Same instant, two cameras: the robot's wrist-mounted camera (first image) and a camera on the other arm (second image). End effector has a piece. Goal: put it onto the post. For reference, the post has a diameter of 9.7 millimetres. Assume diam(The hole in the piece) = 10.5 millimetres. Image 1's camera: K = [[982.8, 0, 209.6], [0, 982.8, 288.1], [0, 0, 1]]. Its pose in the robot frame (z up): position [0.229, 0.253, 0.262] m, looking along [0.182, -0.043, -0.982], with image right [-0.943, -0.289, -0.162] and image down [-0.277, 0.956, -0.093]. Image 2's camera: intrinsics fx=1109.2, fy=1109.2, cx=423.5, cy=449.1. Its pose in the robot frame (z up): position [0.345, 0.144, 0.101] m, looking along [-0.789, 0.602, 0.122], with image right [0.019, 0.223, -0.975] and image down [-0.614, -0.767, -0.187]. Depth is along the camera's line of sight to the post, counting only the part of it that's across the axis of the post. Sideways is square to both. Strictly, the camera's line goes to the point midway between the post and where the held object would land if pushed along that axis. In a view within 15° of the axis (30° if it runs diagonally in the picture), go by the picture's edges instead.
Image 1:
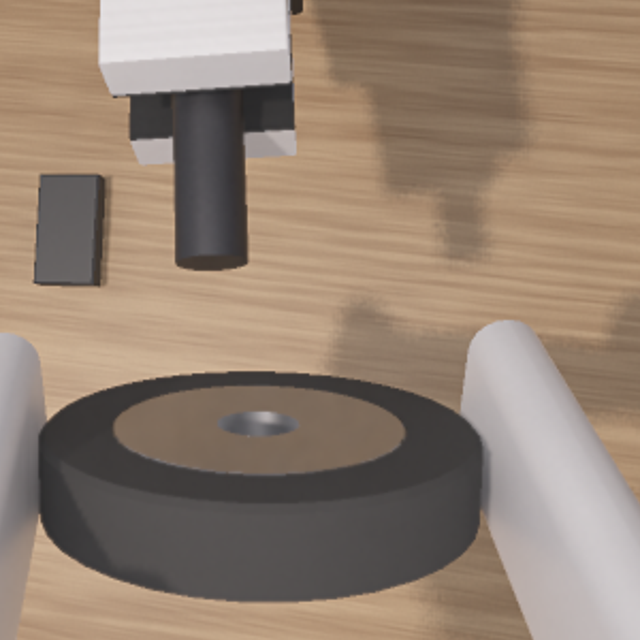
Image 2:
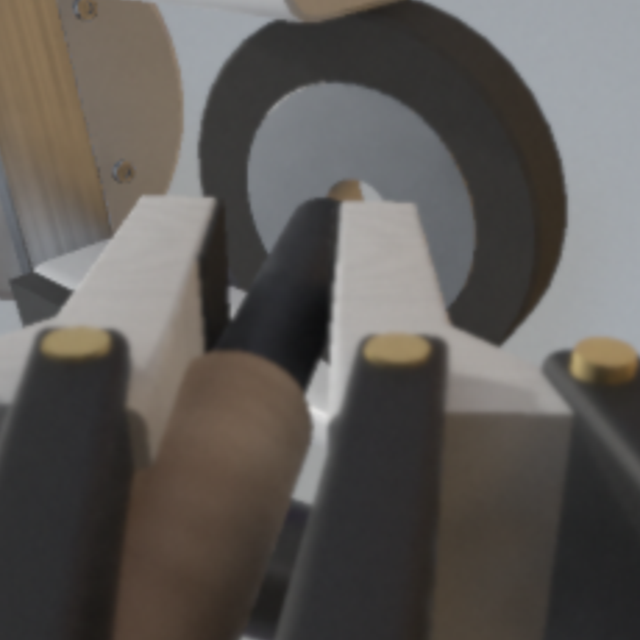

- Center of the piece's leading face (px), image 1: [258, 423]
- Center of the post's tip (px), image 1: [212, 263]
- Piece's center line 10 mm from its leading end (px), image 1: [257, 497]
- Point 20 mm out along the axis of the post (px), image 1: [216, 414]
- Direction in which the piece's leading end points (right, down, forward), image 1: [0.00, -0.99, -0.16]
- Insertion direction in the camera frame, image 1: [-0.03, -0.98, 0.20]
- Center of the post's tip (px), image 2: [326, 235]
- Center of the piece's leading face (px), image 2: [356, 215]
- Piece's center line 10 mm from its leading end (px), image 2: [390, 190]
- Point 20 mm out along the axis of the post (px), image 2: [352, 181]
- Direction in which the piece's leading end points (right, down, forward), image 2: [-0.45, 0.52, -0.73]
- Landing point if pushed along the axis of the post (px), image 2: [330, 275]
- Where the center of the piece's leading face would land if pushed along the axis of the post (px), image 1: [252, 261]
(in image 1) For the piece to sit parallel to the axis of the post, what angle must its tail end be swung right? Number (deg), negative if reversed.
2
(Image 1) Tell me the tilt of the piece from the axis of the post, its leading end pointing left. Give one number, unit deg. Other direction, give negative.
-2
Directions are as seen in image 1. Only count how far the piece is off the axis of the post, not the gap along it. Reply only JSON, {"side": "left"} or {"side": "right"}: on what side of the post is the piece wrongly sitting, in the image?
{"side": "right"}
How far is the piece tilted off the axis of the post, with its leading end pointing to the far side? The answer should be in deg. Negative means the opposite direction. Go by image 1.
-21
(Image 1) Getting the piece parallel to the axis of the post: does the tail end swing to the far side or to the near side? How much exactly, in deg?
21 degrees to the near side
